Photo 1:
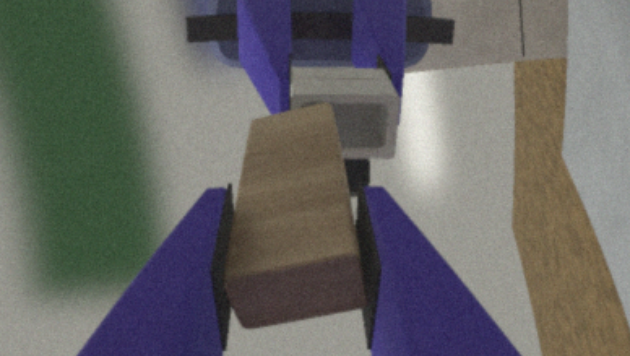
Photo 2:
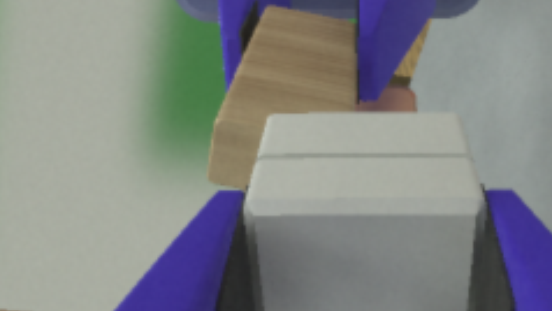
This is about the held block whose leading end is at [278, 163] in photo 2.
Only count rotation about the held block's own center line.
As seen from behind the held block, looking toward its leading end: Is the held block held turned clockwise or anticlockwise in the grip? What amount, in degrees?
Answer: 14 deg anticlockwise
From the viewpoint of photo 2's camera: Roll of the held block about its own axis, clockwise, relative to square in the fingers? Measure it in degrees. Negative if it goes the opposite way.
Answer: +14
